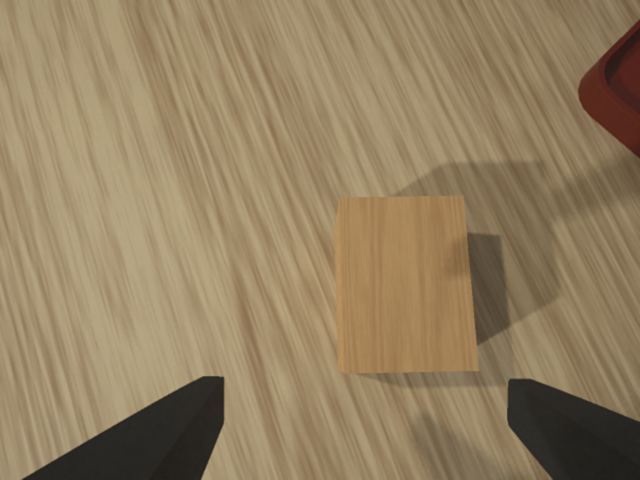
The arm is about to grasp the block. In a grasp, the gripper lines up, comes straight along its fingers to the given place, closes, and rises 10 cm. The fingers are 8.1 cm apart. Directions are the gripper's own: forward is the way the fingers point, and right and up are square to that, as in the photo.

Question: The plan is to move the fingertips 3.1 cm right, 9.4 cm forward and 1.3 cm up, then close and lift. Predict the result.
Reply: It's held firmly, and lifts cleanly.

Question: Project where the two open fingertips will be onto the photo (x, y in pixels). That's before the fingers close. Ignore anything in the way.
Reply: (327, 302) and (497, 303)

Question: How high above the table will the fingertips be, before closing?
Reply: 6.8 cm

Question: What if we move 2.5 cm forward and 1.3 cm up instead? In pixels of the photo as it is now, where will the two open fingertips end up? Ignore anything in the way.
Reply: (238, 333) and (479, 335)

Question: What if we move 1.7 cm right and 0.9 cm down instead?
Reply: (283, 428) and (564, 430)

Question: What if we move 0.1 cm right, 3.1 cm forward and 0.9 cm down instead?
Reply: (245, 393) and (476, 395)

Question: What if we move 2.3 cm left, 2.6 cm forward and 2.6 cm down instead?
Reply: (172, 445) and (410, 447)

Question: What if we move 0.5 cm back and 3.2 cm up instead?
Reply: (221, 289) and (516, 292)

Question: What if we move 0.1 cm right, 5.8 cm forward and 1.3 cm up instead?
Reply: (252, 314) and (454, 316)

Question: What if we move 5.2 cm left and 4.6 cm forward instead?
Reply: (109, 354) and (323, 356)
